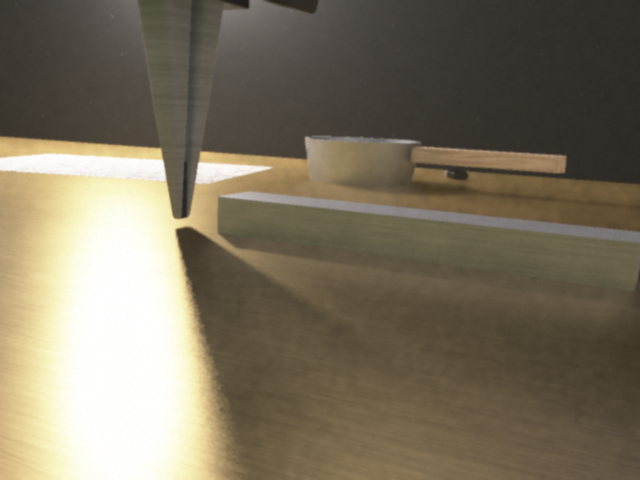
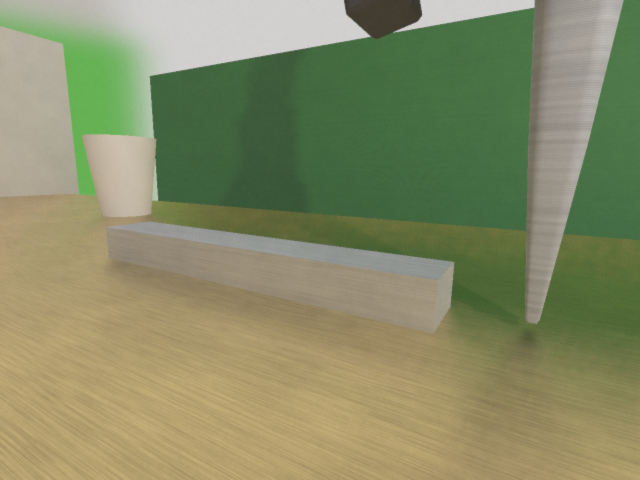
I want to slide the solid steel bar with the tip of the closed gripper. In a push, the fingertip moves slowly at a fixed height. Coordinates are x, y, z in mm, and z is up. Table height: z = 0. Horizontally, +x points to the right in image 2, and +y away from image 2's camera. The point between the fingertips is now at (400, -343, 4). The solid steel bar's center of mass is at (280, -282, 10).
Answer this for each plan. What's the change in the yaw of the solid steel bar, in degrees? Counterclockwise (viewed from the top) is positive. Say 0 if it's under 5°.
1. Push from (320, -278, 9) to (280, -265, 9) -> 0
